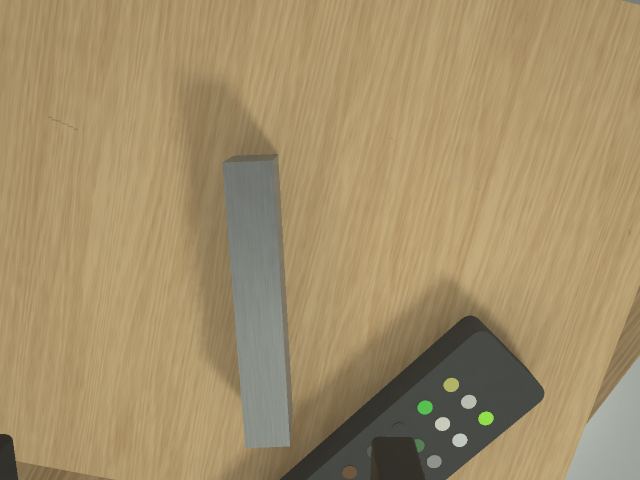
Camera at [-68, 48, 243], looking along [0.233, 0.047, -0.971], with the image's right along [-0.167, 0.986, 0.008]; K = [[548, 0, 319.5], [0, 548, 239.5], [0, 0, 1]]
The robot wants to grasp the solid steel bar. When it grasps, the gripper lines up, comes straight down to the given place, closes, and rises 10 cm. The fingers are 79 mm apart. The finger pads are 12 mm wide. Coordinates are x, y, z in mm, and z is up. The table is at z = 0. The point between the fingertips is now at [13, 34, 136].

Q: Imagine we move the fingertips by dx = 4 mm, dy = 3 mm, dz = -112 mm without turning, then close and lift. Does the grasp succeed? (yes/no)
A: yes
